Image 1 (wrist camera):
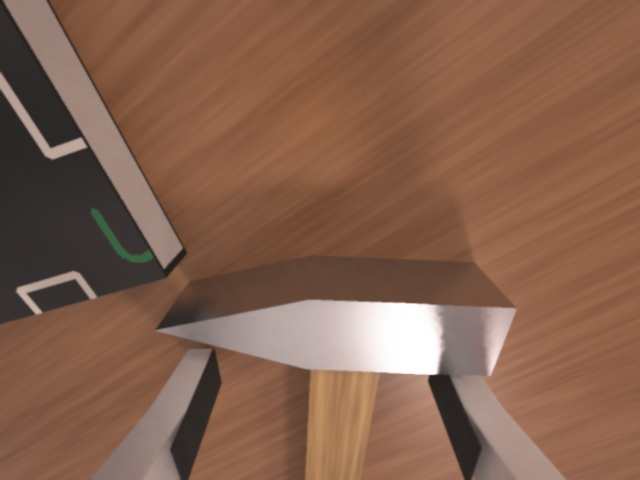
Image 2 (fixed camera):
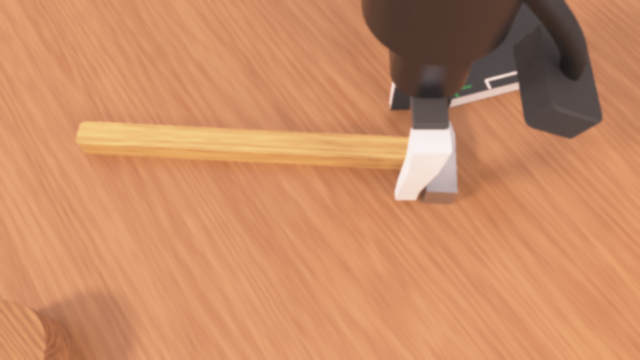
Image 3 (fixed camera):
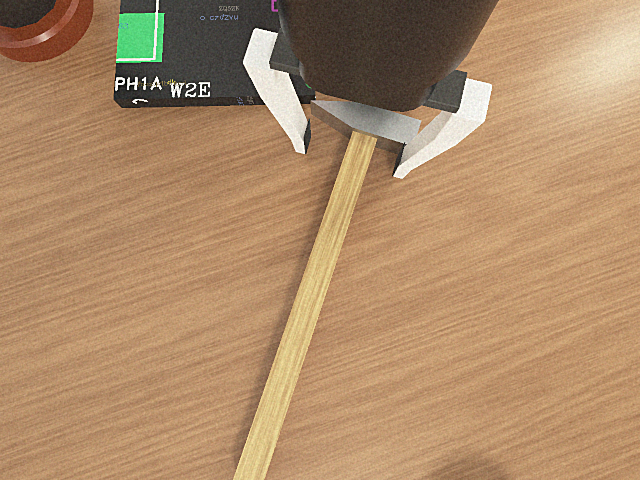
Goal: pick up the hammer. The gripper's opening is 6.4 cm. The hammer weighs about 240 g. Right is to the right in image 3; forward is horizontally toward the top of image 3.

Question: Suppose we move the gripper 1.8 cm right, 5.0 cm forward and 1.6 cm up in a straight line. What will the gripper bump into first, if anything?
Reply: The hammer
